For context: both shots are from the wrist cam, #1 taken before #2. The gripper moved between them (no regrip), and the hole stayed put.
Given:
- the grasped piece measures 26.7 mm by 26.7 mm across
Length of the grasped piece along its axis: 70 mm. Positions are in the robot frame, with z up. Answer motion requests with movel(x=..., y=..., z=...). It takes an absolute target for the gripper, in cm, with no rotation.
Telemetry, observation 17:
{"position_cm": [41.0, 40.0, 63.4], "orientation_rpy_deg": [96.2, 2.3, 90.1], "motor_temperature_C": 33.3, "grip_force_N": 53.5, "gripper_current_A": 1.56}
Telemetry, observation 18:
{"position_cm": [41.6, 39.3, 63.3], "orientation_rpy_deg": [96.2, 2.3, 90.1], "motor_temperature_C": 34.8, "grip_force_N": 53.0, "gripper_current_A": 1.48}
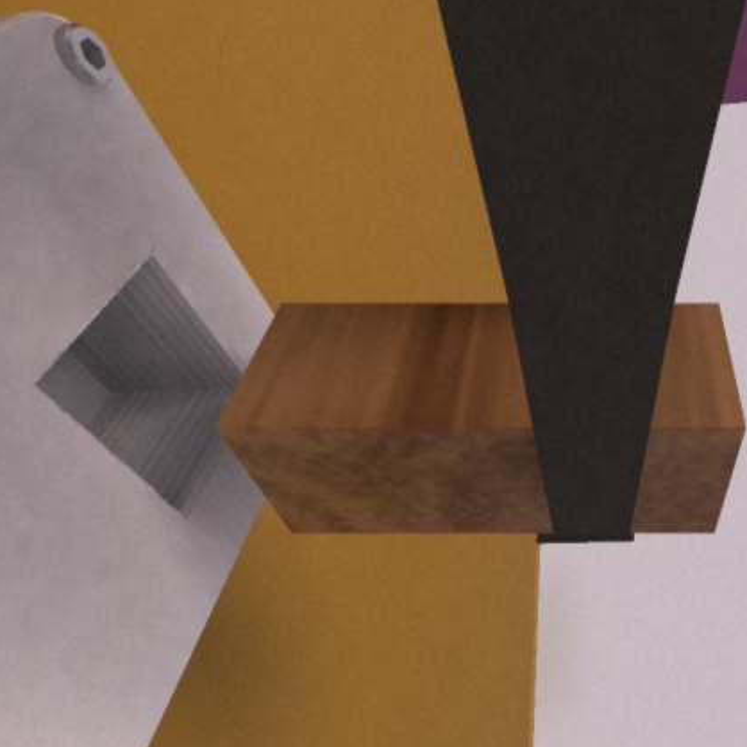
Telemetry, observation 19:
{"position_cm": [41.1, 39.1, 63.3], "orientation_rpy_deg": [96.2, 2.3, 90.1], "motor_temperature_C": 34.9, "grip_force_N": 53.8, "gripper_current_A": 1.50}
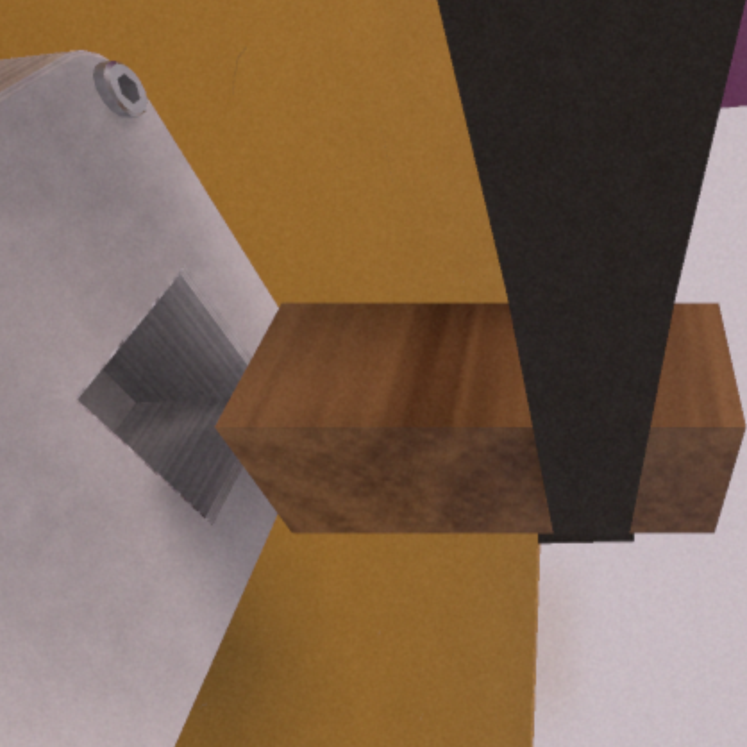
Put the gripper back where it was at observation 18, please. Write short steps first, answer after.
Now at [41.1, 39.1, 63.3]
Move by [0.5, 0.2, 0.0]
x: 41.1 + 0.5 = 41.6
y: 39.1 + 0.2 = 39.3
z: 63.3 + 0.0 = 63.3
=> movel(x=41.6, y=39.3, z=63.3)
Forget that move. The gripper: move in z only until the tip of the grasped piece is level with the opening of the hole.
movel(x=41.1, y=39.1, z=62.1)
